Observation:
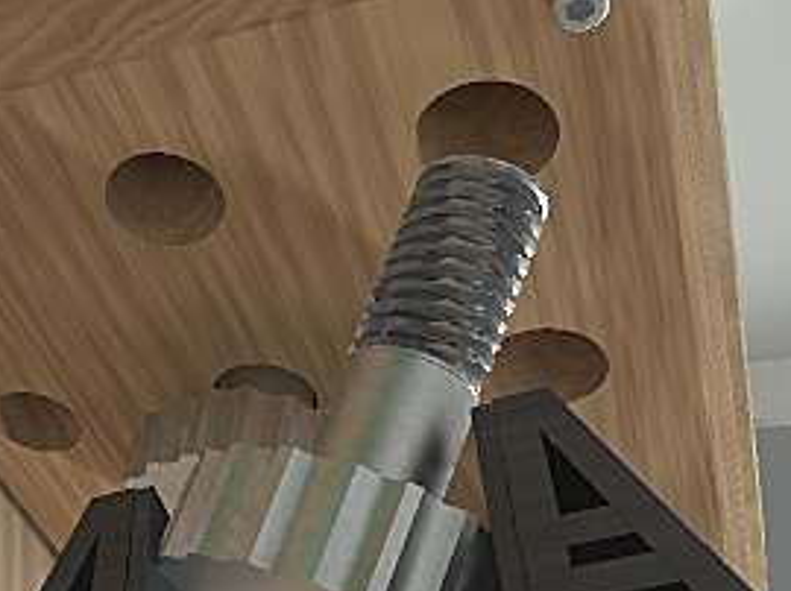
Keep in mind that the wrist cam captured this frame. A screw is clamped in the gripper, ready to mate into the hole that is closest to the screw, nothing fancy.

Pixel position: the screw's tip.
(484, 192)

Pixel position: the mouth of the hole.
(484, 138)

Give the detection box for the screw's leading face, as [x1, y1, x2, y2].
[420, 152, 550, 230]

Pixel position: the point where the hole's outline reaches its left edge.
(413, 137)

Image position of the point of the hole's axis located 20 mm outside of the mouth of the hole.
(468, 293)

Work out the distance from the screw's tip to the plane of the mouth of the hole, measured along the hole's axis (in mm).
9 mm

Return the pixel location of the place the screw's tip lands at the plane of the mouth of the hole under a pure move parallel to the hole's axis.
(490, 129)

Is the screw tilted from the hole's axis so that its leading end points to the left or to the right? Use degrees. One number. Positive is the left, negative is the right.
-13

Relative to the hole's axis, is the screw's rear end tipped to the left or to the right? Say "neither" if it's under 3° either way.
Left

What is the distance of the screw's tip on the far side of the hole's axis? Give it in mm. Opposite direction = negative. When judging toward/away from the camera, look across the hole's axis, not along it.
-1

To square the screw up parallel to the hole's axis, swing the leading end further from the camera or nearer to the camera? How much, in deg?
Further, 14°

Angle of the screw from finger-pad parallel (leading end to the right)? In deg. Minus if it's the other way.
28

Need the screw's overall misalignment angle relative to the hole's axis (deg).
19°
